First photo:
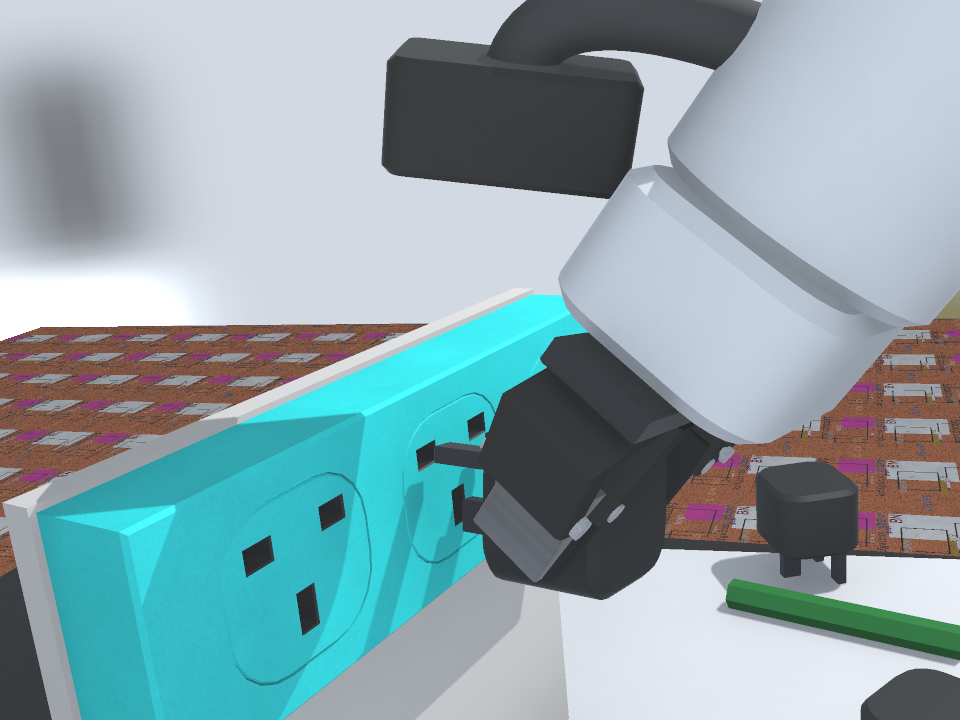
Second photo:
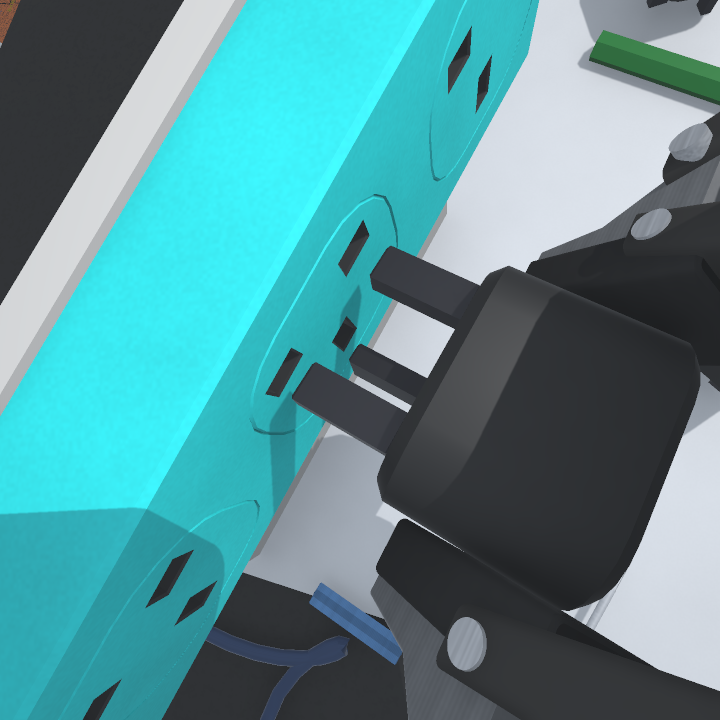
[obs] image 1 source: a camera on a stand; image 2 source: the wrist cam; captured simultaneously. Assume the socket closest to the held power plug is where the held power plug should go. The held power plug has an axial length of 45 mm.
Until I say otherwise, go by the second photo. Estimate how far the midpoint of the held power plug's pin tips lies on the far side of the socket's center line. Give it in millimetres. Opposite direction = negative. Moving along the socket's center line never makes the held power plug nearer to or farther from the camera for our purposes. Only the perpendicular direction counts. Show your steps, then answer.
The second photo: tip at [350, 344], socket at [335, 325]
The first photo: tip at [466, 483], socket at [456, 476]
Let g be the gap along the axis, d the offset away from the second photo's camera, and s the offset downward in the second photo
s ≈ 1.7 mm
In the second photo it looks 3.8 mm out along the axis: 0.94 g + 0.33 d = 3.8
In the first photo it looks 1.3 mm across the axis (down is positive): 0.86 d + 0.51 s = 1.3
Solving: g = 3.9 mm, d = 0.5 mm
Final answer: +0.5
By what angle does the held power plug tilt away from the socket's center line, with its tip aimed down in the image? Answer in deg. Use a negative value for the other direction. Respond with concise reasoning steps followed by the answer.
Tip at [350, 344]
30 mm back along its center line: [512, 429]
If it were straight, that would be at [512, 429]
The difference has a component of 0.0 px down in the image
At about 6.37 px/mm, that's 0.0 / 6.37 = 0.0 mm
Its tail end leans asin(0.0 / 30) = 0° that way
Final answer: 0
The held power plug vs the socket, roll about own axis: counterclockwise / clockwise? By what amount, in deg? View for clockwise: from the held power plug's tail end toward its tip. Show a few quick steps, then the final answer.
Across its tip, its midline runs from [306, 414] to [390, 280]
Matched to the socket, that would run from [310, 416] to [389, 274]
So it's rolled about 11° clockwise
Final answer: Clockwise, 11°
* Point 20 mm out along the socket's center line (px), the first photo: [526, 486]
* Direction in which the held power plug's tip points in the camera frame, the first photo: [-0.84, -0.06, 0.54]
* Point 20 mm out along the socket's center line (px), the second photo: [437, 378]
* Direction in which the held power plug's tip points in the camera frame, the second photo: [-0.85, -0.46, 0.25]
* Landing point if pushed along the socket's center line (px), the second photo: [331, 334]
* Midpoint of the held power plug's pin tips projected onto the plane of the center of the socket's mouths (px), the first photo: [452, 481]
